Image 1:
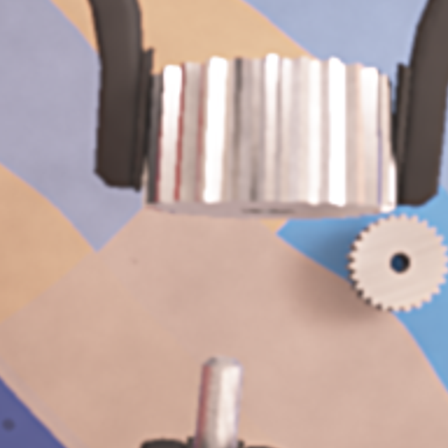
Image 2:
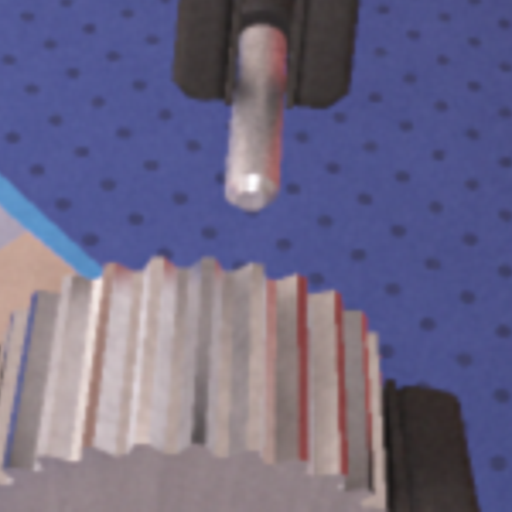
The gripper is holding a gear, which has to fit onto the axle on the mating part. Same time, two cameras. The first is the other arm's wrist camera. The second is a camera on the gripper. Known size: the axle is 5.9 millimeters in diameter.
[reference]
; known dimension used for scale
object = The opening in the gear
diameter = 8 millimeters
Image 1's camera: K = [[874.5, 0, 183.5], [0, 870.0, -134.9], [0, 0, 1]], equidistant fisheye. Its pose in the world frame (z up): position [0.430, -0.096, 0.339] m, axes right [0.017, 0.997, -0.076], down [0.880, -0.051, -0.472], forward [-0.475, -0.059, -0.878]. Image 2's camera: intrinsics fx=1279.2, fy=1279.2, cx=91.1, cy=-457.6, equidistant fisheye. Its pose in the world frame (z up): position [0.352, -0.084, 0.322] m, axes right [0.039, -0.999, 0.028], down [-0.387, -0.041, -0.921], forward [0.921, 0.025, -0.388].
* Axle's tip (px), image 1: (223, 357)
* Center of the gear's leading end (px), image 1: (267, 211)
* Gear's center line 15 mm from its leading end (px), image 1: (270, 111)
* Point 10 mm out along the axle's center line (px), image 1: (230, 290)
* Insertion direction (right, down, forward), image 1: [-0.09, 0.89, -0.45]
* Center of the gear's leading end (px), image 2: (190, 362)
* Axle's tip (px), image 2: (251, 200)
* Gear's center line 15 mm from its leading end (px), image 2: (181, 495)
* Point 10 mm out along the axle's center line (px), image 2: (245, 272)
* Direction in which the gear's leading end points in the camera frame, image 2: [0.10, -0.37, 0.92]
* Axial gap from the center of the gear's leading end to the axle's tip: 22.1 mm
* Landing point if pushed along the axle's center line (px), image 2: (210, 194)
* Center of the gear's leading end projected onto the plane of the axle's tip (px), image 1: (255, 360)
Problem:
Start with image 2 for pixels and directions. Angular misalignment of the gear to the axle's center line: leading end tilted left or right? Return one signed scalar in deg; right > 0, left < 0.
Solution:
-3
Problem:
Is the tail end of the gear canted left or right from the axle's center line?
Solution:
Right
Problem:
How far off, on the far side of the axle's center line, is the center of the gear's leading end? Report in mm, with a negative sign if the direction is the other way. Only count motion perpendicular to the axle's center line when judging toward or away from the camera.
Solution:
-0.5
